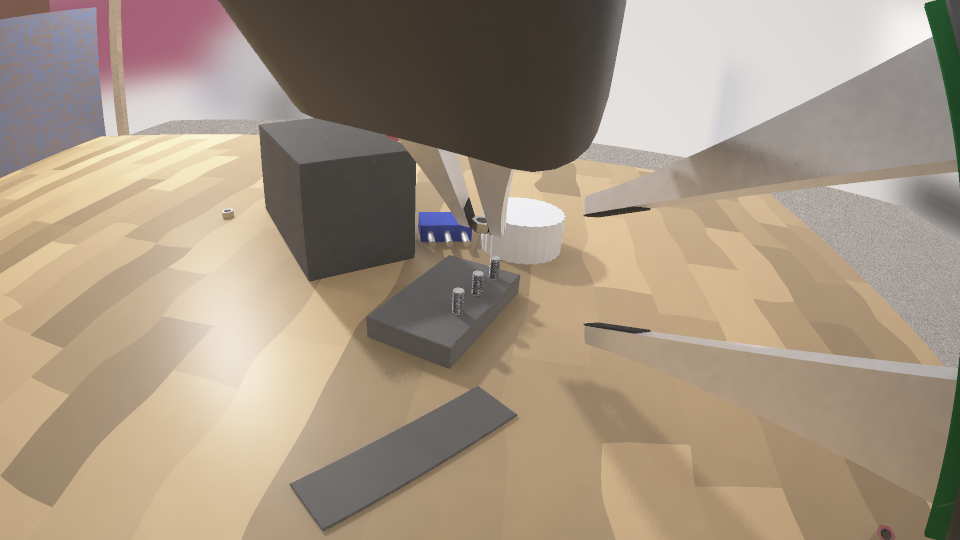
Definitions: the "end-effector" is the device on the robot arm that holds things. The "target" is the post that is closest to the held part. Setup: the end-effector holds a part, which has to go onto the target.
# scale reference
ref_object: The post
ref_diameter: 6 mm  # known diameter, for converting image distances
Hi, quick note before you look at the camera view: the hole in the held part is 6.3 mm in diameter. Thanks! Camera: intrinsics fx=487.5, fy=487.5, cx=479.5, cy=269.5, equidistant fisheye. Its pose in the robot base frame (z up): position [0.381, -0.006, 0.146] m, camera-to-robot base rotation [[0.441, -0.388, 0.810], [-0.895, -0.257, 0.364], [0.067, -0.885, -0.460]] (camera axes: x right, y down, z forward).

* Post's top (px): [478, 273]
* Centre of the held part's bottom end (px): [480, 229]
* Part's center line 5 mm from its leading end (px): [482, 220]
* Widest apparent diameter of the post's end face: 11 px
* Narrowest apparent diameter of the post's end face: 5 px
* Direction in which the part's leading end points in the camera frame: [-0.18, 0.84, 0.51]

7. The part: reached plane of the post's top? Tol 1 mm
No
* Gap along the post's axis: 25.3 mm
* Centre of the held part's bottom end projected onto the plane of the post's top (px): [477, 273]
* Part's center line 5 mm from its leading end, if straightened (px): [481, 220]

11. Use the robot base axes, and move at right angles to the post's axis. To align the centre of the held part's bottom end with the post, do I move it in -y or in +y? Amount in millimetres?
0.0 mm

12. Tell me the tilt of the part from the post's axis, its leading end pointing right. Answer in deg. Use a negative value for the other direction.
-7

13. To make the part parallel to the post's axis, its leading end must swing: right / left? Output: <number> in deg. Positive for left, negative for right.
-7

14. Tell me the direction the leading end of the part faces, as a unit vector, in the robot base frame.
[0.01, 0.13, -0.99]

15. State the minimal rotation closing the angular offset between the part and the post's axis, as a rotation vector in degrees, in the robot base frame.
[-7, 0, 0]

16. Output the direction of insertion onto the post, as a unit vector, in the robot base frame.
[0.00, 0.00, -1.00]
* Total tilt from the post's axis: 7°
